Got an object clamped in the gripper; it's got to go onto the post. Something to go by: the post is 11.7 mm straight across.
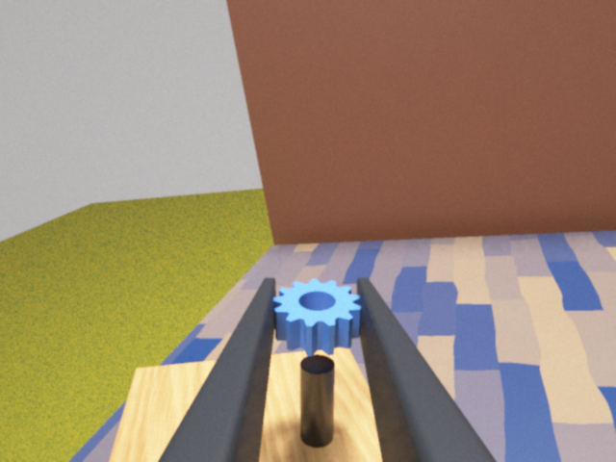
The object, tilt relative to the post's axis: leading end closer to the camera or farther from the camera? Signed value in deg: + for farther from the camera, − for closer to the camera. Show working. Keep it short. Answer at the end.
Leading end at (316, 328)
10 mm back along its center line: (317, 302)
If it were straight, that would be at (316, 301)
The difference has a component of 1.4 px closer to the camera
At about 1.36 px/mm, that's 1.4 / 1.36 = 1.0 mm
Its tail end leans asin(1.0 / 10) = 6° that way, so its leading end points farther from the camera
Answer: 6
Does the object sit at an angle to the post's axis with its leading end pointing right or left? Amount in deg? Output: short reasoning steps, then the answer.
Leading end at (316, 328)
10 mm back along its center line: (317, 302)
If it were straight, that would be at (316, 301)
The difference has a component of 0.2 px right
At about 3.09 px/mm, that's 0.2 / 3.09 = 0.1 mm
Its tail end leans asin(0.1 / 10) = 1° that way, so its leading end points left
Answer: Left, 1°
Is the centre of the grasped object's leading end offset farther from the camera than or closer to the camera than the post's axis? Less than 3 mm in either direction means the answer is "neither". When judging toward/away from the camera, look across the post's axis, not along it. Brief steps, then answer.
Leading end at (316, 328), post at (317, 364)
Gap along the axis ≈ 10.8 mm
Pushed straight on, it lands at (316, 357)
Its miss has a component of 6.5 px farther from the camera
Scale that way ≈ 1.68 px/mm
Offset = 6.5 / 1.68 = 3.9 mm
Answer: Farther
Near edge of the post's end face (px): (317, 374)
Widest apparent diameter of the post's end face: 35 px
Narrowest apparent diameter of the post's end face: 20 px
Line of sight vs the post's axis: 57°
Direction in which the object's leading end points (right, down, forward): [0.00, 0.92, 0.39]
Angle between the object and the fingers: 84°
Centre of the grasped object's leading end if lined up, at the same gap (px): (317, 334)
